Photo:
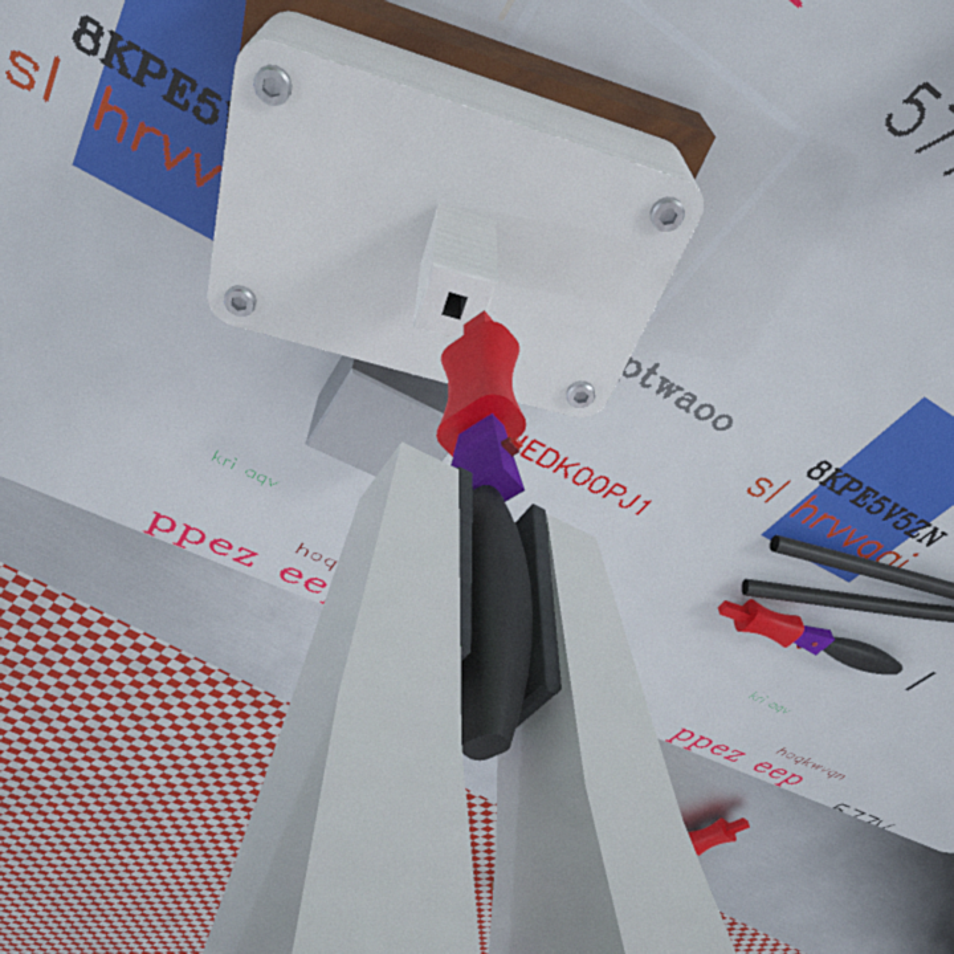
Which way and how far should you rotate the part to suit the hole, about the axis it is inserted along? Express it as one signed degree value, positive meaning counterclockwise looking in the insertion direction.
+34°
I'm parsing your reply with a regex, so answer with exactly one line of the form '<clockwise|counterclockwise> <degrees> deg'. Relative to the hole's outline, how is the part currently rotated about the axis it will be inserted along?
clockwise 34 deg
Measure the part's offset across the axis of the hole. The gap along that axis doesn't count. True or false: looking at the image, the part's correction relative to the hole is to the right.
False
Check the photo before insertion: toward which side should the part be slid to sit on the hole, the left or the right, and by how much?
The left, 3 mm
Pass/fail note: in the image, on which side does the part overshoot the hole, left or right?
Right
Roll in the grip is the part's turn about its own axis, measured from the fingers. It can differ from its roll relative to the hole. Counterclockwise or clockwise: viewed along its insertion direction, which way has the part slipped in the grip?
It has slipped clockwise in the grip.
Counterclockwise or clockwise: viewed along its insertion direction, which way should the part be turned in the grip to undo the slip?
It should be turned counterclockwise in the grip.
